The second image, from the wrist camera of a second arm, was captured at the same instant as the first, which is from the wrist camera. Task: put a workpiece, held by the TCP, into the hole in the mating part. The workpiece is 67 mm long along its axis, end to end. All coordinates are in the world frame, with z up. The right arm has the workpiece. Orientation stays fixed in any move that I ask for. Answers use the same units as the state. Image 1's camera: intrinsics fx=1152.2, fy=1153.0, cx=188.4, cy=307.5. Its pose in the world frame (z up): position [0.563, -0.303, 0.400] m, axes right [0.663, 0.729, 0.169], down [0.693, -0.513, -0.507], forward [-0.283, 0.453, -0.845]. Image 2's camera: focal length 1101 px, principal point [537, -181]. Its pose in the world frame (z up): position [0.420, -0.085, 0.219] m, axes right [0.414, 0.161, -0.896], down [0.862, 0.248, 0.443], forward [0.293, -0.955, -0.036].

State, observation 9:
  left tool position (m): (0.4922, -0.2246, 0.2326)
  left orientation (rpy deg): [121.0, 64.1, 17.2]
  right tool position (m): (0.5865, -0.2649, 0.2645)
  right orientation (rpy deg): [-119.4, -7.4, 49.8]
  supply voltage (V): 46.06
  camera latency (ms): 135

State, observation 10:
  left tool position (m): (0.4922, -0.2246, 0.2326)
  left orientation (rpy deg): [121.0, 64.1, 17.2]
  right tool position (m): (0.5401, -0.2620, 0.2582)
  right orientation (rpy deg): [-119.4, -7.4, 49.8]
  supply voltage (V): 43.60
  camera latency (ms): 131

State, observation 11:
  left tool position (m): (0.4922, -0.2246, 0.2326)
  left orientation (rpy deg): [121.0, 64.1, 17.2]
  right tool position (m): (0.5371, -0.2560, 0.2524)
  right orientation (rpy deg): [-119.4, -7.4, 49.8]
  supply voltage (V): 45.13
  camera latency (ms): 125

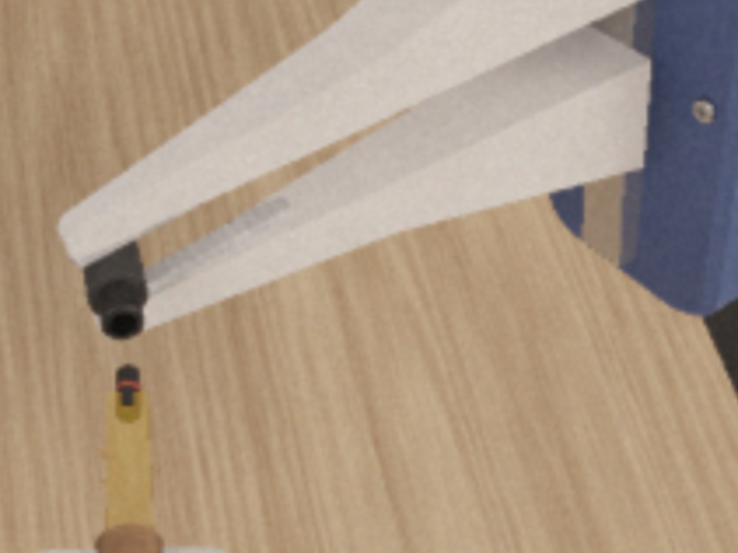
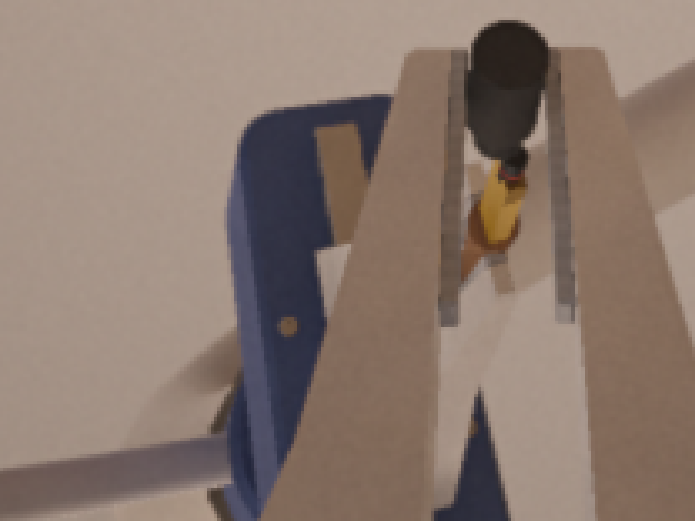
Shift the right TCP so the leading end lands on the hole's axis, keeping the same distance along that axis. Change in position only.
(-0.0011, 0.0007, 0.0033)
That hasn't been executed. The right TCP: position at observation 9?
(0.5865, -0.2649, 0.2645)
